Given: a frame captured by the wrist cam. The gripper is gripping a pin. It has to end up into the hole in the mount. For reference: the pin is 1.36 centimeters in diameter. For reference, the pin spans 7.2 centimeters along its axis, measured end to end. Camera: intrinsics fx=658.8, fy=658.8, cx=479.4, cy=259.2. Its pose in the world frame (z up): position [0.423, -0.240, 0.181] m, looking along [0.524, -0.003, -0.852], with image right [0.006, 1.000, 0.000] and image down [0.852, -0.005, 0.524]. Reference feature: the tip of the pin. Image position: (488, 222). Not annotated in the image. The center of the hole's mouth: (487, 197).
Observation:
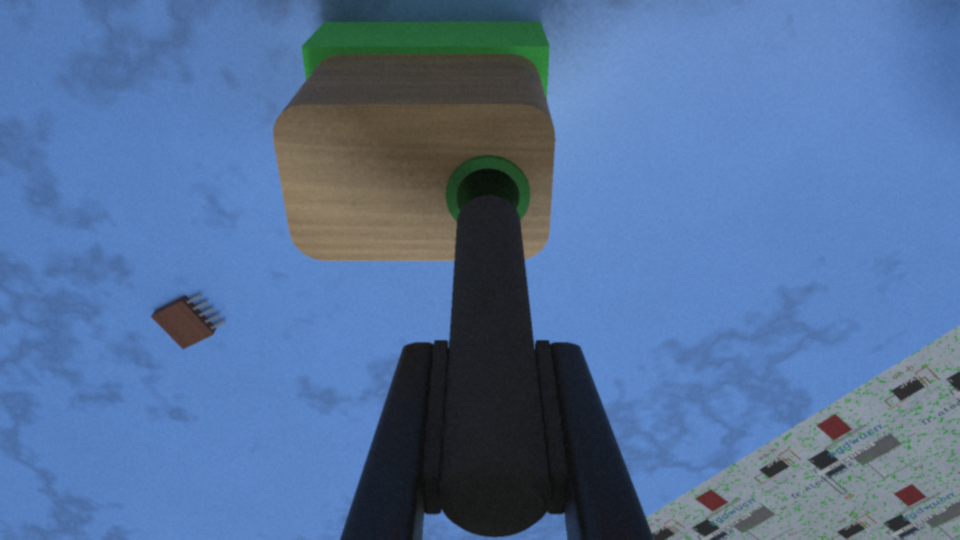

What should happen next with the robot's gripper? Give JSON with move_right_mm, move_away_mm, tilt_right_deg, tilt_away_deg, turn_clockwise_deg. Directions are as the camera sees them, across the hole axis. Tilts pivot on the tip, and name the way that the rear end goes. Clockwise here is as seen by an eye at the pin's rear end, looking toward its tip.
{"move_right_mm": 0.0, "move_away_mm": 0.0, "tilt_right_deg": 0, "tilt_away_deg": 0, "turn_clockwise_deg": 0}
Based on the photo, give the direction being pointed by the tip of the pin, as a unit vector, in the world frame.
[0.00, 0.00, -1.00]
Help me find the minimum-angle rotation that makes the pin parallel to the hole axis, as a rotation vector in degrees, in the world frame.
[0, 0, 0]
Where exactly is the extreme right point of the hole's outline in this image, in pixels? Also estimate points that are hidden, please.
(519, 196)
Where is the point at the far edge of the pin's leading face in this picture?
(489, 245)
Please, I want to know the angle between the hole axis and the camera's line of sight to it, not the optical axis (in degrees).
26
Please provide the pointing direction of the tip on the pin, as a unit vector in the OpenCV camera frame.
[0.00, -0.52, 0.85]
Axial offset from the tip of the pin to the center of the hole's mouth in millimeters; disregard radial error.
11.9 mm
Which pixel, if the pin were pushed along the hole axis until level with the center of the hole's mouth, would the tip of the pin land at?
(487, 197)
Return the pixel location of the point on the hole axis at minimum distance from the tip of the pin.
(488, 222)
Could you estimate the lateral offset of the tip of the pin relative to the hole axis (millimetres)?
0.0
